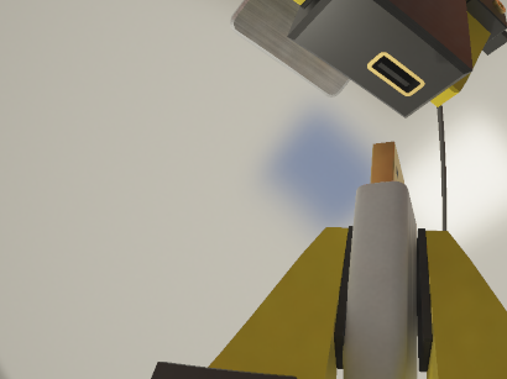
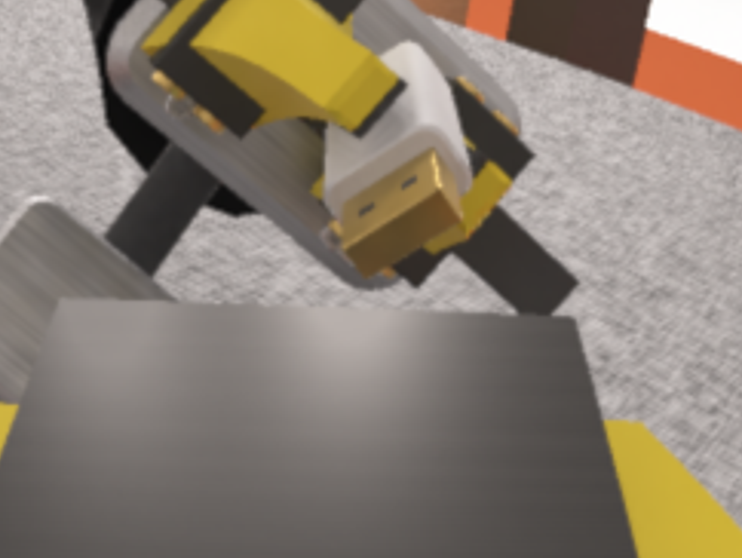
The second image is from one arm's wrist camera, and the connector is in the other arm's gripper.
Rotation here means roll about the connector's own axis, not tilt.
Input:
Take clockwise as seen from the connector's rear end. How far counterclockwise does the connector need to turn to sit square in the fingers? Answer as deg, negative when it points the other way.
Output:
-12
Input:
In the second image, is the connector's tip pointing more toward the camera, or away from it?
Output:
toward
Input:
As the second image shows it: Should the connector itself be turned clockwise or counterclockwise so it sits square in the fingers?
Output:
counterclockwise
